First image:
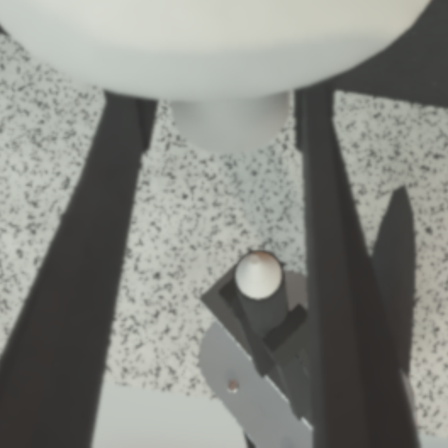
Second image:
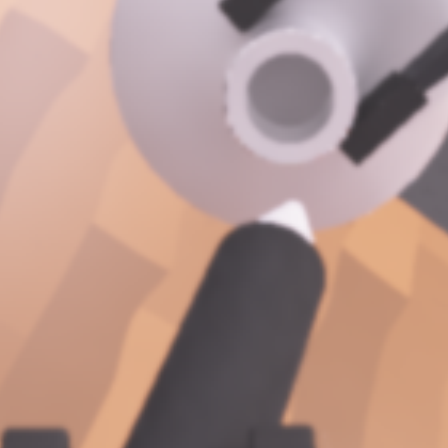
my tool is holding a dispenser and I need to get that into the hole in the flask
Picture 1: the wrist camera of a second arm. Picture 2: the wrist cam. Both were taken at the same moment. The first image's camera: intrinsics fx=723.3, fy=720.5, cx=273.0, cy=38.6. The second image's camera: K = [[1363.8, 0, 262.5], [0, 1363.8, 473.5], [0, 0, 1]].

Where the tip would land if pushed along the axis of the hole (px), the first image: [244, 98]
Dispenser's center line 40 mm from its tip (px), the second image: [225, 385]
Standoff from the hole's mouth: 58.1 mm
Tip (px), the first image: [254, 259]
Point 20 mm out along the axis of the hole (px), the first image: [236, 173]
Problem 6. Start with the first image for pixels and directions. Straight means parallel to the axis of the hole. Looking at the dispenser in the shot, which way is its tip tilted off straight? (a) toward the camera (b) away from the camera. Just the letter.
a
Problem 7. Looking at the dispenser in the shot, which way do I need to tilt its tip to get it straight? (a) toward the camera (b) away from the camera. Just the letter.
b
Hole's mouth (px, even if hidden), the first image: [231, 108]
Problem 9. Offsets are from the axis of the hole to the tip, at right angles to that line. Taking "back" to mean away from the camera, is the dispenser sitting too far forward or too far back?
too far back
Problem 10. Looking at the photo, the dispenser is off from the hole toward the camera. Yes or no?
No
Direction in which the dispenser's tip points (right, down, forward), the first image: [-0.04, -0.51, -0.86]
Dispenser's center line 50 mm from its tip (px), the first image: [265, 301]
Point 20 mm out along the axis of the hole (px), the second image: [291, 123]
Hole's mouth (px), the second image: [289, 99]
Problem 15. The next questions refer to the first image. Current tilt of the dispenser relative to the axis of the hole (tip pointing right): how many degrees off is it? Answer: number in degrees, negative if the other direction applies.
-3
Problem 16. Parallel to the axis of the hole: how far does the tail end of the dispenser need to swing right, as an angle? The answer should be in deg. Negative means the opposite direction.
-3
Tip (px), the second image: [293, 210]
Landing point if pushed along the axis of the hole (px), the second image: [288, 120]
